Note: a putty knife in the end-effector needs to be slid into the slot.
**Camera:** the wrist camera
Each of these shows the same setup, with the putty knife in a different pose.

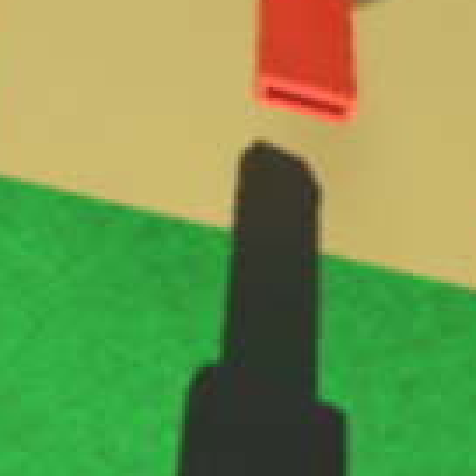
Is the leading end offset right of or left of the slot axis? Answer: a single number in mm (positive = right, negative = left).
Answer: -5

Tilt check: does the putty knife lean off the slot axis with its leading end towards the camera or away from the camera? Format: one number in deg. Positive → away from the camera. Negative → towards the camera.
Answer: +1
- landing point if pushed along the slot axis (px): x=282, y=83

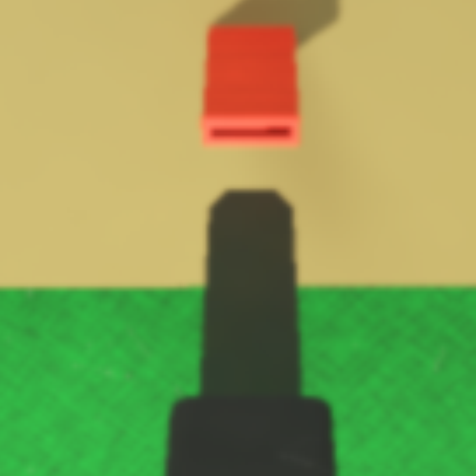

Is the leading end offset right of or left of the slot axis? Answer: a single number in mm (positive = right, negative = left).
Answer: 0

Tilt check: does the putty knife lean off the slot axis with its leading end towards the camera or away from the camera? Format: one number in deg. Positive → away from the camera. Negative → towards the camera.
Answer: 0
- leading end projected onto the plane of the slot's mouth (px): x=250, y=132

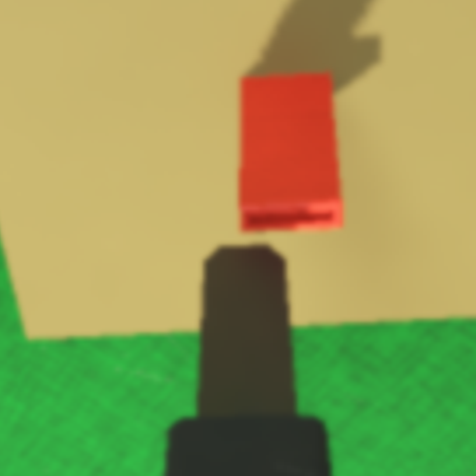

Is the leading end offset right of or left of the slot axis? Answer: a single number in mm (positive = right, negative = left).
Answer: -9

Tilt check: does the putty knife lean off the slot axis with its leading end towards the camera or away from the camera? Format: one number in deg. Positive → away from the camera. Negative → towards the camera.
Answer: +11
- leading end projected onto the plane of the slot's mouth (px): x=244, y=240

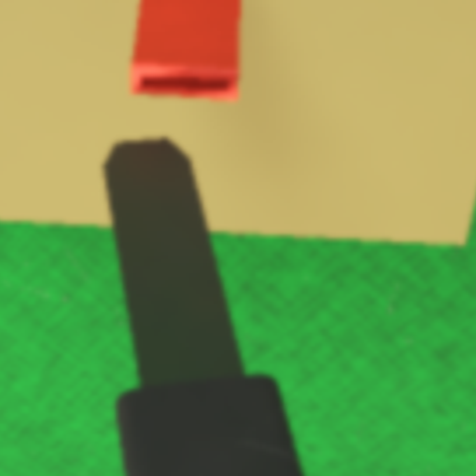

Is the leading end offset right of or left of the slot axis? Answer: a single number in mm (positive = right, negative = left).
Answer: -7

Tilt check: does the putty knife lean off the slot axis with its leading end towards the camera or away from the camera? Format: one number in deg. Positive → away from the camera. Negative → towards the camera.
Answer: +2
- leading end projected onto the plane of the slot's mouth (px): x=145, y=104

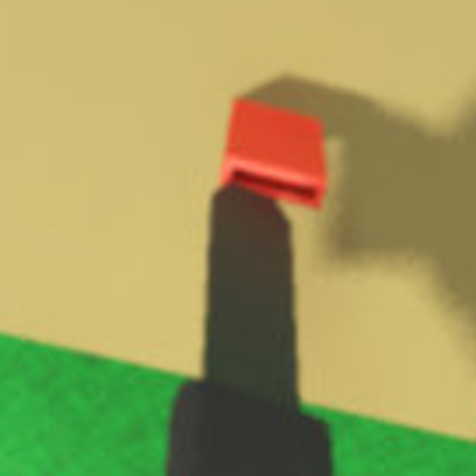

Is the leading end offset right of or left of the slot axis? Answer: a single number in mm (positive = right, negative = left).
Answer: -4

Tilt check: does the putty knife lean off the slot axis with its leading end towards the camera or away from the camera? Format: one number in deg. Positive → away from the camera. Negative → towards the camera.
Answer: -11
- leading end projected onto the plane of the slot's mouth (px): x=251, y=188

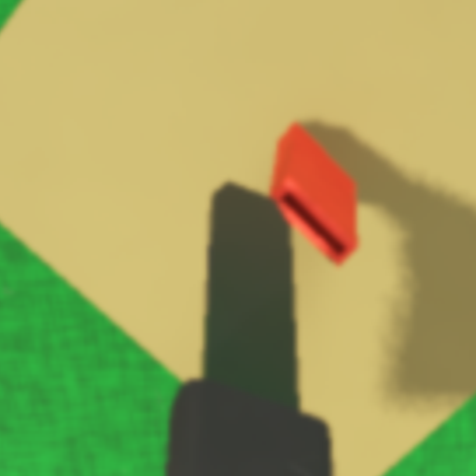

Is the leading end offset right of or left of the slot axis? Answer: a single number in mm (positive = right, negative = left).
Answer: -13

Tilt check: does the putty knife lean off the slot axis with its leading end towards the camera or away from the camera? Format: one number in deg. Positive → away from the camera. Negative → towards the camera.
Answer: -11
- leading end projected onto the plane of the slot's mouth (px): x=254, y=176

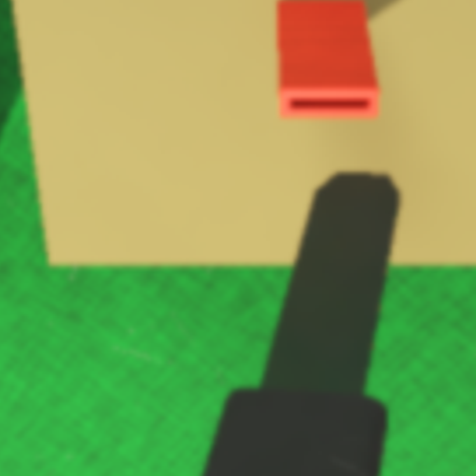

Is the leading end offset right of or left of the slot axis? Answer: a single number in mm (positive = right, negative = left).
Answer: +5

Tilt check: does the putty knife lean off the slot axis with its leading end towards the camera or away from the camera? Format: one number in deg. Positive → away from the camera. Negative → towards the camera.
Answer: 0
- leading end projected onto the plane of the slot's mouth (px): x=353, y=105

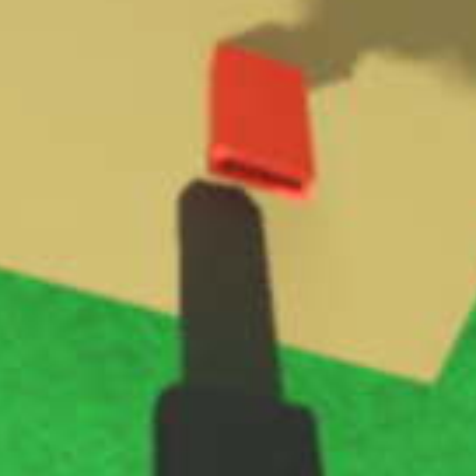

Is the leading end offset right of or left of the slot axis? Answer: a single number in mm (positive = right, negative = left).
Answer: -8

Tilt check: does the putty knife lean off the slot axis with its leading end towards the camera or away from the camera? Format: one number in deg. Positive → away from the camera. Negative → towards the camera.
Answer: -1
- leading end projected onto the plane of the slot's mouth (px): x=218, y=181
